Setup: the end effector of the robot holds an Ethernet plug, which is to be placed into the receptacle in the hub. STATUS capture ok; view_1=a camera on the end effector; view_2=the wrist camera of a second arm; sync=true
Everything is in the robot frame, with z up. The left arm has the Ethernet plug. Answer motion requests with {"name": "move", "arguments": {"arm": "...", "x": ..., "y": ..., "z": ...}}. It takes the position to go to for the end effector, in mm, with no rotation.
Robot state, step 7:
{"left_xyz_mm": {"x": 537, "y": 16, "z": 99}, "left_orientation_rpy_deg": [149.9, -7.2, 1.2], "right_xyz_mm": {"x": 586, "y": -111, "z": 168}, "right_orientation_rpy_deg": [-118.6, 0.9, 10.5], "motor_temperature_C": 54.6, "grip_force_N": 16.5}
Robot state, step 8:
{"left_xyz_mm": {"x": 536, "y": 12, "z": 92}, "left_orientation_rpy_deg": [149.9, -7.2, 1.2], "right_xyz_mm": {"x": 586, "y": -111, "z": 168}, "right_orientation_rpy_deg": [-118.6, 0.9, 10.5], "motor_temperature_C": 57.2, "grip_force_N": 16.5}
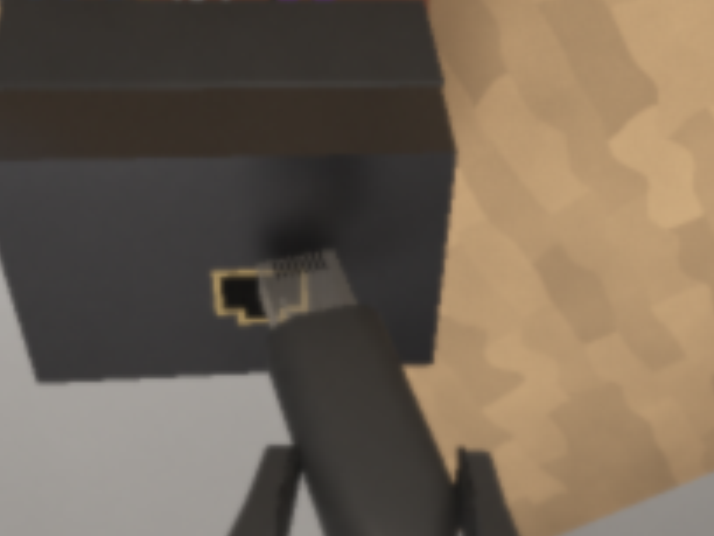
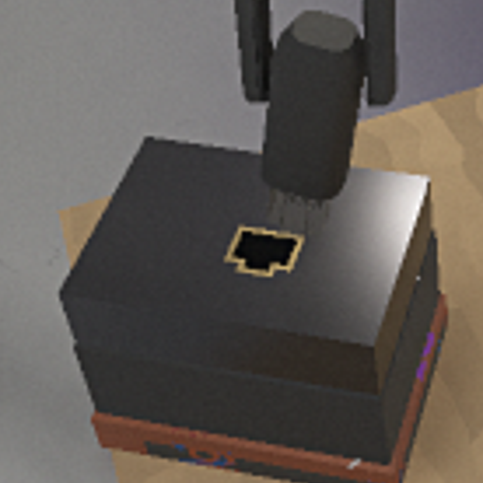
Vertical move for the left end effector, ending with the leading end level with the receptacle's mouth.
{"name": "move", "arguments": {"arm": "left", "x": 536, "y": 12, "z": 89}}

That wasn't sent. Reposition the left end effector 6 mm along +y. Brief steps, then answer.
Now at {"x": 536, "y": 12, "z": 92}
Move by {"x": 0, "y": 6, "z": 0}
x: 536 + 0 = 536
y: 12 + 6 = 18
z: 92 + 0 = 92
=> {"name": "move", "arguments": {"arm": "left", "x": 536, "y": 18, "z": 92}}
